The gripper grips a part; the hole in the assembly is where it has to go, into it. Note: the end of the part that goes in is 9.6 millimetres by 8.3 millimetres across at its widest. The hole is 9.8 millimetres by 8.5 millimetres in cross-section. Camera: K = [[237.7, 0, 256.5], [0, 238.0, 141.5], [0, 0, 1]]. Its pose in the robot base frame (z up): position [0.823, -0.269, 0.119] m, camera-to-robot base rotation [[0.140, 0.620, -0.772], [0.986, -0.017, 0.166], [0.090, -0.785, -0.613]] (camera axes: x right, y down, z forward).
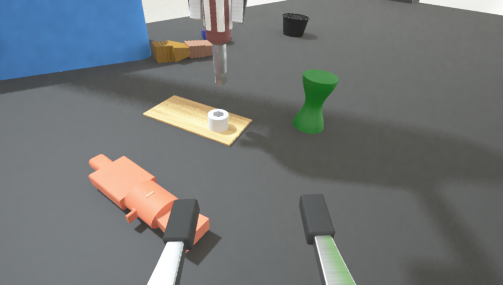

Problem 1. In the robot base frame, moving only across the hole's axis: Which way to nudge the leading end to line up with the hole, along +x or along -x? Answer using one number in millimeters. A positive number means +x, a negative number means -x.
+4.7
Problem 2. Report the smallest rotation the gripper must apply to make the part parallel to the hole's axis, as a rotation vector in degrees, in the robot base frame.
[-3, -6, 0]
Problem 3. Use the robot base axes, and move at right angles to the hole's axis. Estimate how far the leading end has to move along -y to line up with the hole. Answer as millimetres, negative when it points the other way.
+2.5
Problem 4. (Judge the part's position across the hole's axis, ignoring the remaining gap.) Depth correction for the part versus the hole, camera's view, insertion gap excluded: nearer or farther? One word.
nearer
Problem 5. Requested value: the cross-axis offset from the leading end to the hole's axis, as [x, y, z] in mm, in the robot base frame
[4.7, -2.5, 0.0]
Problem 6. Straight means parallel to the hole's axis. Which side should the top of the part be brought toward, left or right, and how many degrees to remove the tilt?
Right, 2.6°
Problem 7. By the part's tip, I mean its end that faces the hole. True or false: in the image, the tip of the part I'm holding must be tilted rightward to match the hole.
False
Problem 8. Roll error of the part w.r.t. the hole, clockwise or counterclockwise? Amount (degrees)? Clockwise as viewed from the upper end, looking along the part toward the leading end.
Can't tell exactly from this view: probably between 13.0° clockwise and 25.0° counterclockwise. I'd look again from closer, or from another side.
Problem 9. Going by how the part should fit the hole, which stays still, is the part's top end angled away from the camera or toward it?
The top end is angled 6.5 degrees toward the camera.
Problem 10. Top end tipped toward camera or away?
toward
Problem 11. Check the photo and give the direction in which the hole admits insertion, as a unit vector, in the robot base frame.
[0.00, 0.00, -1.00]
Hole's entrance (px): [218, 114]
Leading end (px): [221, 82]
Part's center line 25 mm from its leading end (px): [219, 50]
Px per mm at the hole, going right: 1.2
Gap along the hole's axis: 25.3 mm
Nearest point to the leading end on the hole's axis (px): [217, 85]
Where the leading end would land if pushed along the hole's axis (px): [221, 111]
